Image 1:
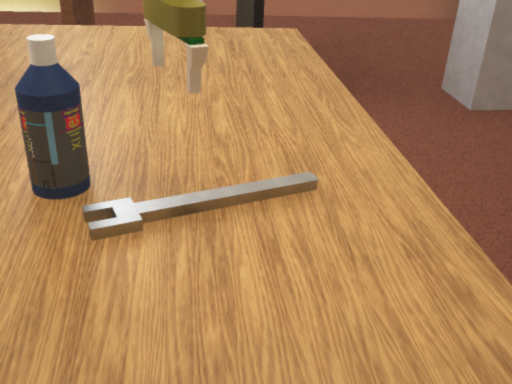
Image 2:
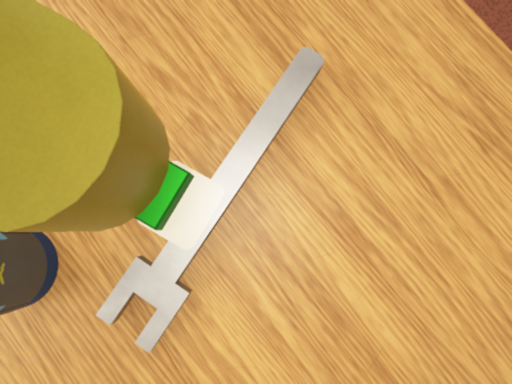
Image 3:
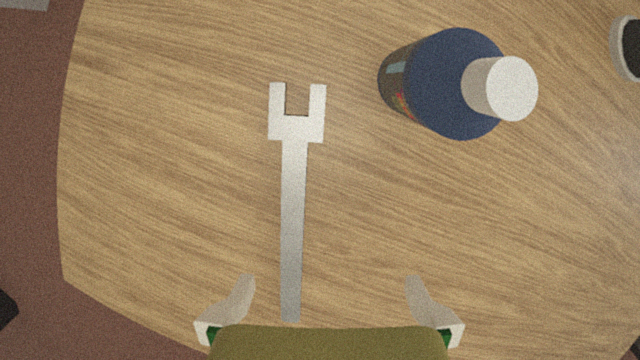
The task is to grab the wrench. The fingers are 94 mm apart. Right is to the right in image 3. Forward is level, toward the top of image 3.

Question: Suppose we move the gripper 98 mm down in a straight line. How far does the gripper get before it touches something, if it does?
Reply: All the way
